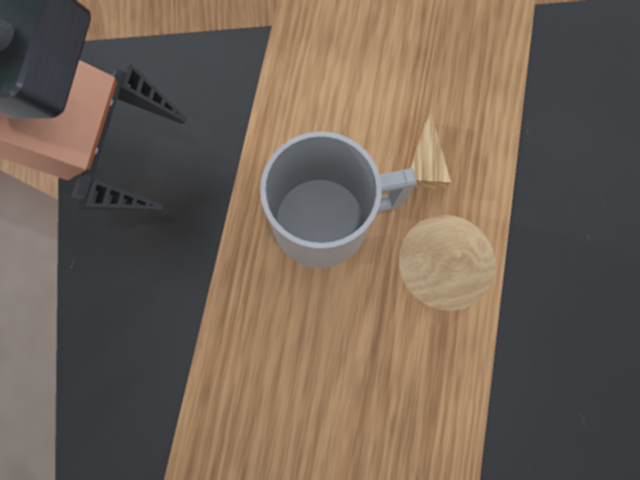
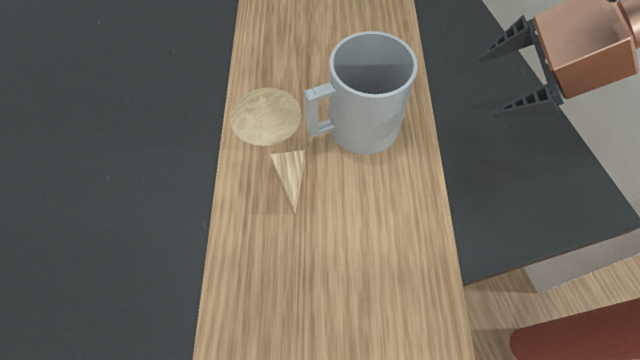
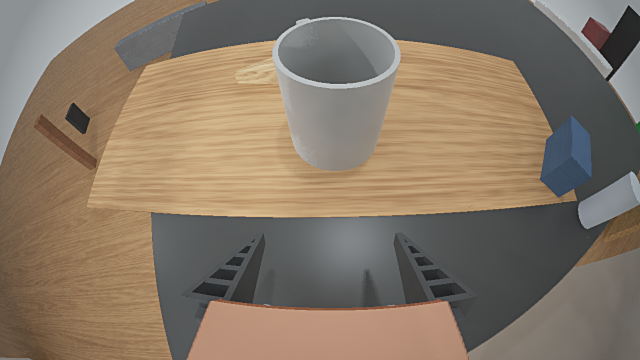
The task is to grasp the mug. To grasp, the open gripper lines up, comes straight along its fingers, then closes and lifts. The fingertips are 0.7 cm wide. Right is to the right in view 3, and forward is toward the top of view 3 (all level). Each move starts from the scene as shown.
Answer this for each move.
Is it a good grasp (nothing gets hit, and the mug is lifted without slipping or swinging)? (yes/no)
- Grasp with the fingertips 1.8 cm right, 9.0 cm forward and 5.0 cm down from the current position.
no
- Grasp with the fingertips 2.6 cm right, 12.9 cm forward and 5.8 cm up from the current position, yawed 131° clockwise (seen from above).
no
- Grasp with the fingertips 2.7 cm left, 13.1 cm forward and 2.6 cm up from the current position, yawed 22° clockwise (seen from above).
yes
